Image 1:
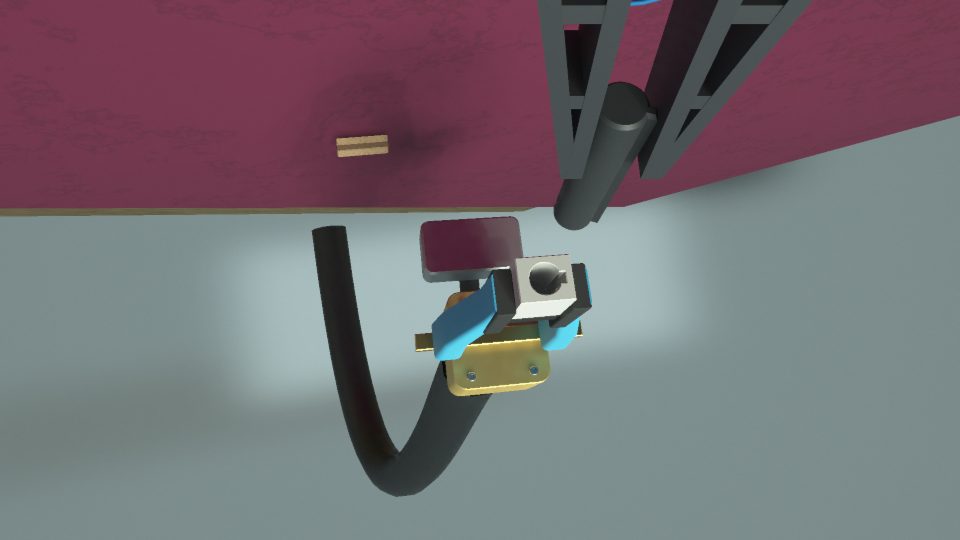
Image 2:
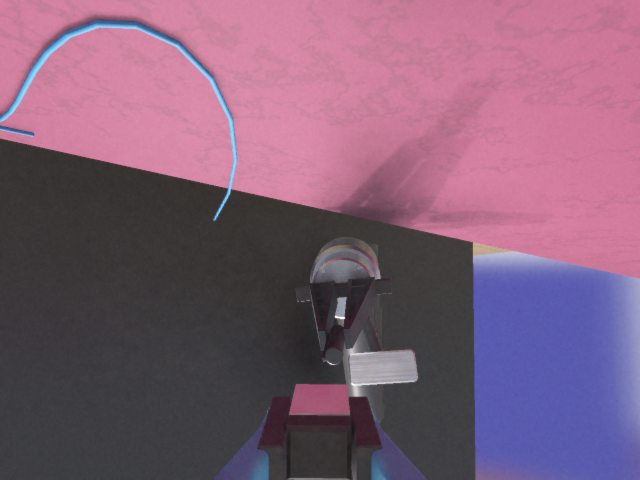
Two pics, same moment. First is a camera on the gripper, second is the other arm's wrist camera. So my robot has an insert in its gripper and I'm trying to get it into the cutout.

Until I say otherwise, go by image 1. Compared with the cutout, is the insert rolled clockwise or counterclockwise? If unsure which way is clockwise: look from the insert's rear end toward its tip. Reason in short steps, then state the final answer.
Across its tip, its midline runs from [552, 207] to [592, 217]
Matched to the cutout, that would run from [552, 214] to [592, 211]
So it's rolled about 21° clockwise
=> Clockwise

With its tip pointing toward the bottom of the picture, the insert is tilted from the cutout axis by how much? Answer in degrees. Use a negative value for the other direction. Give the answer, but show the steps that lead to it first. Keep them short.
Tip at [572, 212]
50 mm back along its center line: [617, 117]
If it were straight, that would be at [634, 123]
The difference has a component of 5.2 px toward the top of the picture
At about 4.54 px/mm, that's 5.2 / 4.54 = 1.1 mm
Its rear end leans asin(1.1 / 50) = 1° that way, so its tip points toward the bottom of the picture
=> +1

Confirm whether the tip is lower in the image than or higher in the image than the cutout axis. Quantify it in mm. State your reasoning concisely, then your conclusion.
Tip at [572, 212], cutout at [545, 278]
Gap along the axis ≈ 65.4 mm
Pushed straight in, it lands at [529, 275]
Its miss has a component of 2.2 px toward the top of the picture
Scale that way ≈ 2.6 px/mm
Offset = 2.2 / 2.6 = 0.8 mm
=> Higher, 0.8 mm

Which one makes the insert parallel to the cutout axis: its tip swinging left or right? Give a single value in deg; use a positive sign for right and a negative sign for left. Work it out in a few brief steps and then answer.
Tip at [572, 212]
50 mm back along its center line: [617, 117]
If it were straight, that would be at [634, 123]
The difference has a component of 16.6 px left
At about 4.91 px/mm, that's 16.6 / 4.91 = 3.4 mm
Its rear end leans asin(3.4 / 50) = 4° that way, so its tip points right
=> -4
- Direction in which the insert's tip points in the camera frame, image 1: [-0.04, 0.30, 0.95]
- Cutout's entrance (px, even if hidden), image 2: [321, 405]
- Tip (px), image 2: [333, 356]
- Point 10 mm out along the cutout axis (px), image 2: [321, 395]
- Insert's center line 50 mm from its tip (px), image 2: [337, 333]
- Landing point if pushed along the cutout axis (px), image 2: [335, 401]

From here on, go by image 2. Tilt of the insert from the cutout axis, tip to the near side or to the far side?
Far side

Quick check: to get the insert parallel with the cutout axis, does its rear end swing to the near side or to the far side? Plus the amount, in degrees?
Far side, 2°
